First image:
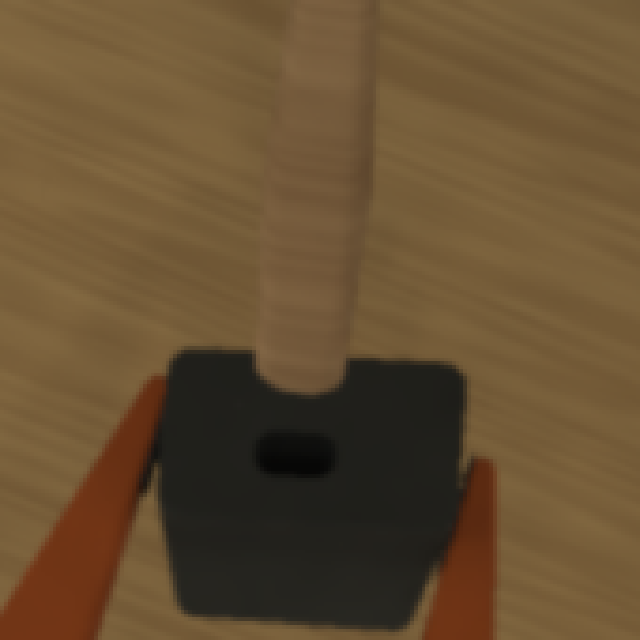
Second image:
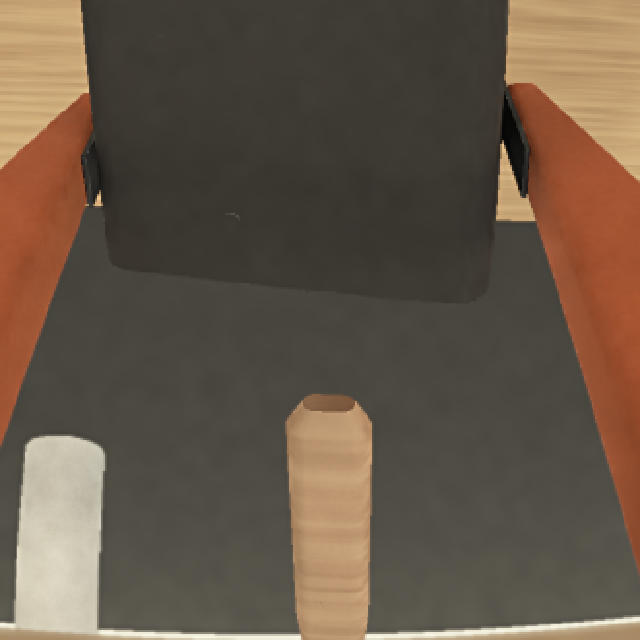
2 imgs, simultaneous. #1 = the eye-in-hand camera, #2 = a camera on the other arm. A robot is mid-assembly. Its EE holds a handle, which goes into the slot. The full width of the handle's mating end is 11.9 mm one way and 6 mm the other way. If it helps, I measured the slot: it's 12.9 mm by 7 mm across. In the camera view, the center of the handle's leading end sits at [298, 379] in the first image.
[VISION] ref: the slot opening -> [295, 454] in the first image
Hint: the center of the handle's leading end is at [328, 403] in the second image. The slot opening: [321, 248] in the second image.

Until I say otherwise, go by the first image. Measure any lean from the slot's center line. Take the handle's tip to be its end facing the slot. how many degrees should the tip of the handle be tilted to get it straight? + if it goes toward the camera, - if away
-3°
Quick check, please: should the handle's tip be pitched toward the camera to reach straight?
No
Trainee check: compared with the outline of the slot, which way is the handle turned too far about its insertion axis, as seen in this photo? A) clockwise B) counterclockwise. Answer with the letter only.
A
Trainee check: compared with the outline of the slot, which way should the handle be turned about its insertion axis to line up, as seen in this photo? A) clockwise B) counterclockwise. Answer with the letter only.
B
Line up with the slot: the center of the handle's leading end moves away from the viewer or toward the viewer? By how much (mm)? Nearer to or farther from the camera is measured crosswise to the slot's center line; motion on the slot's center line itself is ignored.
1 mm toward
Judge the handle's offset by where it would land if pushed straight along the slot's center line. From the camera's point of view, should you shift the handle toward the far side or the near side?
The near side
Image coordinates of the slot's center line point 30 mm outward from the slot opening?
[301, 375]
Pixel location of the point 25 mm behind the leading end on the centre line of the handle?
[307, 286]
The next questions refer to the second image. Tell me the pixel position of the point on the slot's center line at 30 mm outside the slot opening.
[324, 437]
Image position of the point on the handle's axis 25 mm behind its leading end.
[330, 525]
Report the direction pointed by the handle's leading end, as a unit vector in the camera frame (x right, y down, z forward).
[-0.02, -0.91, -0.42]
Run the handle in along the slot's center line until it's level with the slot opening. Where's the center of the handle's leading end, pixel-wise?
[326, 243]
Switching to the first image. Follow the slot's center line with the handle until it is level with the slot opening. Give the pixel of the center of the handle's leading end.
[293, 445]
